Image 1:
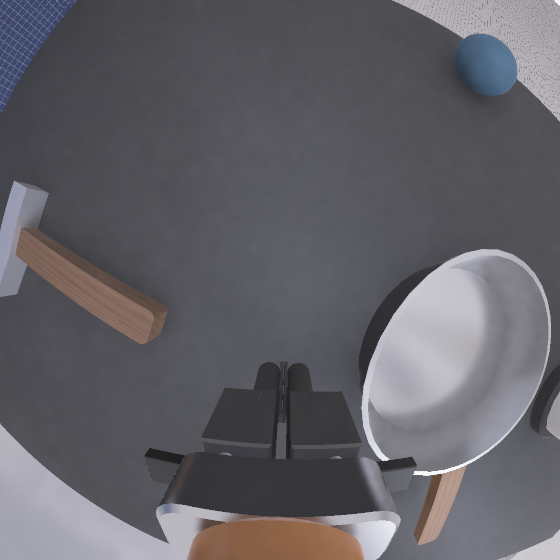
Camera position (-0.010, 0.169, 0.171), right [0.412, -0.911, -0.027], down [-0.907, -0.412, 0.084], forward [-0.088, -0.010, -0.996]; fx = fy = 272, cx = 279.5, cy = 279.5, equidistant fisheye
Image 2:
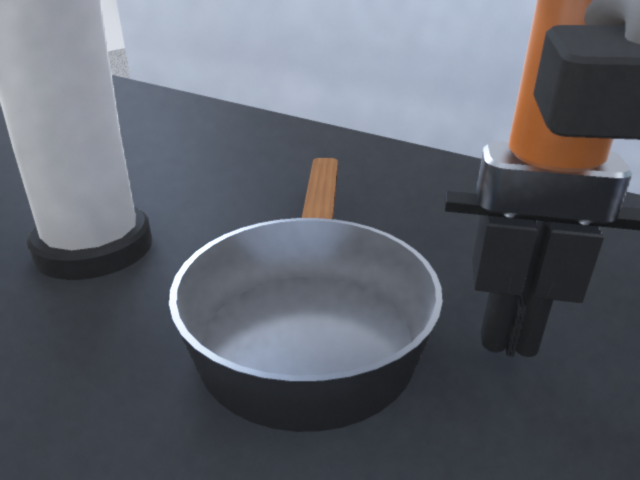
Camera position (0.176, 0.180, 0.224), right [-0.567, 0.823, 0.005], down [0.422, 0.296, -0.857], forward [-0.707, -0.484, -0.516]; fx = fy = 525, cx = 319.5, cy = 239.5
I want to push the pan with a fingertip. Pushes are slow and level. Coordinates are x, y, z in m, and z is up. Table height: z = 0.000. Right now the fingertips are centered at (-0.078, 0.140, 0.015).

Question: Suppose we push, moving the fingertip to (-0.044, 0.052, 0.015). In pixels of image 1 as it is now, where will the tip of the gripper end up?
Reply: (422, 376)

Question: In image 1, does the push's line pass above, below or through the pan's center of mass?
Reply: Through it

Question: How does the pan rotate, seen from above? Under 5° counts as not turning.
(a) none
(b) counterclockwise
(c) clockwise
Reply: a

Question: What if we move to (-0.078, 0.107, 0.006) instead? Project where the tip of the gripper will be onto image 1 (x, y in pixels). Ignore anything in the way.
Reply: (328, 389)
